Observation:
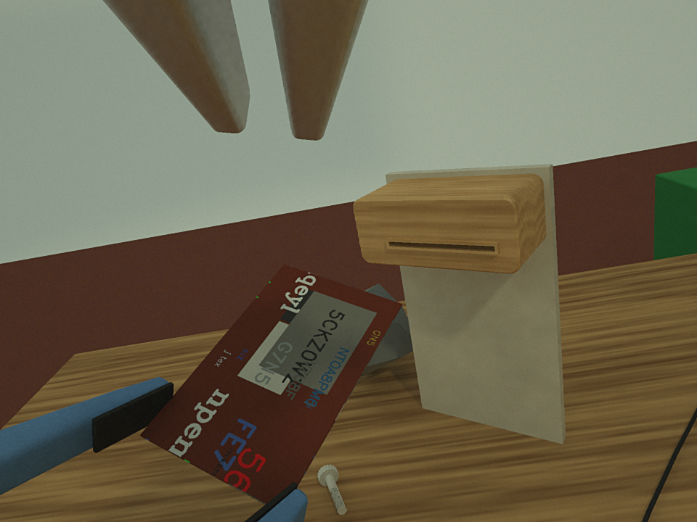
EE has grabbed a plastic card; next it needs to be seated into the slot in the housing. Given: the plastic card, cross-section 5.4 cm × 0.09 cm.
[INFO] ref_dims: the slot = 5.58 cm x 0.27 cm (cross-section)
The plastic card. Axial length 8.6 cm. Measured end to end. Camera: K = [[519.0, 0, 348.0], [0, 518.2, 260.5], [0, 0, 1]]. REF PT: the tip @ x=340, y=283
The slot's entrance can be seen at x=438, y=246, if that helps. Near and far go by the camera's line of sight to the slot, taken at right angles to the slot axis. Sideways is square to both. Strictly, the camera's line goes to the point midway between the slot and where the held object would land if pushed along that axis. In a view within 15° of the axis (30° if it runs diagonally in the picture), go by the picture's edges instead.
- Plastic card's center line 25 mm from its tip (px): x=309, y=327
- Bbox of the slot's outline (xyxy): [388, 241, 494, 251]
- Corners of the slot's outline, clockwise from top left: x=388, y=241, x=494, y=246, x=494, y=251, x=389, y=246
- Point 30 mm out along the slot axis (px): x=407, y=270
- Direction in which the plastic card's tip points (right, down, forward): [0.46, -0.63, 0.62]
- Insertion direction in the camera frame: [0.57, -0.38, 0.73]
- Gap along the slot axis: 61.0 mm
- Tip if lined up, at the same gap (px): x=369, y=301
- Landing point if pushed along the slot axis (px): x=412, y=232
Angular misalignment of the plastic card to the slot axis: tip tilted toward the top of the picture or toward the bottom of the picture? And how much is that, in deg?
15° up
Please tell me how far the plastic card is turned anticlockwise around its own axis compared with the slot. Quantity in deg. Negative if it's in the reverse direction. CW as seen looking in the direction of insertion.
-18
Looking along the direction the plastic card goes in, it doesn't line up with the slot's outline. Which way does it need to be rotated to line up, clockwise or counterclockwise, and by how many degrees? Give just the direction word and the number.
counterclockwise 18
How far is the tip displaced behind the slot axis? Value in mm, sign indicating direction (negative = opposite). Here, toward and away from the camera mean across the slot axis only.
6.9
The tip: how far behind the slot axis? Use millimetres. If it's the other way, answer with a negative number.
6.9
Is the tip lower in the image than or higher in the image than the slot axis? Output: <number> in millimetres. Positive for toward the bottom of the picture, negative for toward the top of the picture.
-12.8
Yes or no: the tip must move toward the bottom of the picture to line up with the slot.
Yes
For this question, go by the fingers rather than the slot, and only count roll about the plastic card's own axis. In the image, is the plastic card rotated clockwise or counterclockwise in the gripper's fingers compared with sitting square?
clockwise
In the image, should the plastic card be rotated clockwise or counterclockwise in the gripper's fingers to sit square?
counterclockwise
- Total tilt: 17°
